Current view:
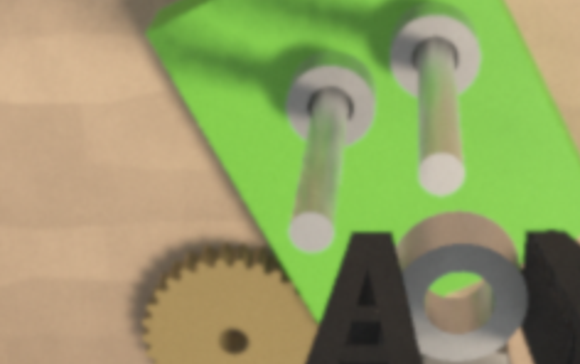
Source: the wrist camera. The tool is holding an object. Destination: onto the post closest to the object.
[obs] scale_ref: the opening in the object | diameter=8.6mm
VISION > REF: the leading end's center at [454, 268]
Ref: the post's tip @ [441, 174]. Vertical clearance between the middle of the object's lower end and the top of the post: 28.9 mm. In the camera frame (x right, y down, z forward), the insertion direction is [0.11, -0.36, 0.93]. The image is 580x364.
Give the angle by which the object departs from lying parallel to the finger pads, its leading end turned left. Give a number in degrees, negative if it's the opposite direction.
-4.3

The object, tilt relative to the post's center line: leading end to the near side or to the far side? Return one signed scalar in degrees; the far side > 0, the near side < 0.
-0.3

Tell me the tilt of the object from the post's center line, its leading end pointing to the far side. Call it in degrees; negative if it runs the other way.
-0.3

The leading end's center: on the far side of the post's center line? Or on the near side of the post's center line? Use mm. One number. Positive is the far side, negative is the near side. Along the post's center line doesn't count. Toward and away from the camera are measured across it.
-0.1

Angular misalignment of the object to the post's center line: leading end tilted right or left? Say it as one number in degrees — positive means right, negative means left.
-2.2
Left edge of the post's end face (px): [418, 175]
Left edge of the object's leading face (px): [390, 272]
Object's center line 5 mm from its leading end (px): [457, 287]
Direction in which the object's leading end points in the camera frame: [0.08, -0.36, 0.93]
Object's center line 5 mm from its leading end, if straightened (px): [455, 287]
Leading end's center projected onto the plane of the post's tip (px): [449, 173]
